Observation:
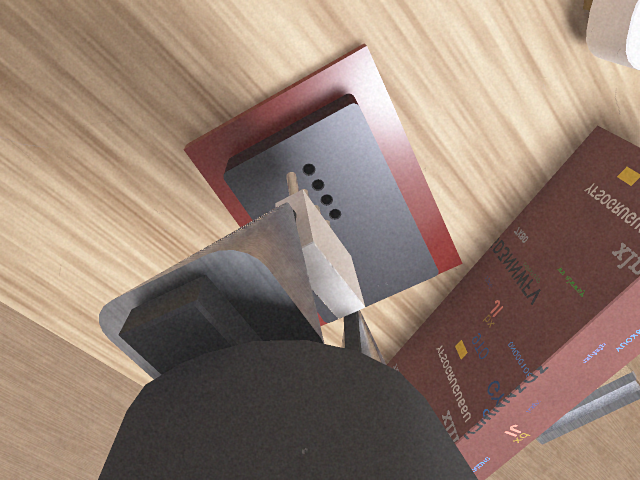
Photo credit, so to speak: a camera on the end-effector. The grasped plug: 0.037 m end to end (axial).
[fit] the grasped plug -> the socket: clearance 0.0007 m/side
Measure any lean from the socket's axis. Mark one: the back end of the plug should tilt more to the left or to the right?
left
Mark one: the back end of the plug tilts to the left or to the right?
right
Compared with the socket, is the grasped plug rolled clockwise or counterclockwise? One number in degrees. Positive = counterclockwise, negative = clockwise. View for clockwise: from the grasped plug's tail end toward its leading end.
1
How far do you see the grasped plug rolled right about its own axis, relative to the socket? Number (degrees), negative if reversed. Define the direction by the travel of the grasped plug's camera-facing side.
-1
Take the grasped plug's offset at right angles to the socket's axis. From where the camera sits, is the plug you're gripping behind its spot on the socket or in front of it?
In front
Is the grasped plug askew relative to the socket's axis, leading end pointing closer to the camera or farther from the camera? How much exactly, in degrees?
closer, 13°
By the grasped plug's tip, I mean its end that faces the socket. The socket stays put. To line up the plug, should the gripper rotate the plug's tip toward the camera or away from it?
Rotate the tip 13° away from the camera.
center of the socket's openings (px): (322, 192)
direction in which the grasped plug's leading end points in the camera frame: [-0.15, -0.68, 0.71]
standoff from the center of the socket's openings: 40.7 mm
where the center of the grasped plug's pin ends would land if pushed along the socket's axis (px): (305, 156)
